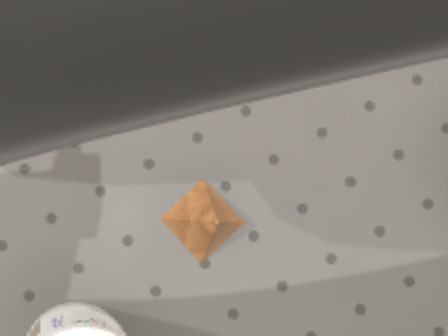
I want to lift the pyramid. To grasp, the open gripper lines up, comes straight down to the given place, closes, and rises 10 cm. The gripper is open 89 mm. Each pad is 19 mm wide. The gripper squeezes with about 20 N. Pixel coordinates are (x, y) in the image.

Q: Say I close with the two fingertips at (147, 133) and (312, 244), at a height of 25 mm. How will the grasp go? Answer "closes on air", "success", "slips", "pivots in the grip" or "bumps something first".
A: closes on air
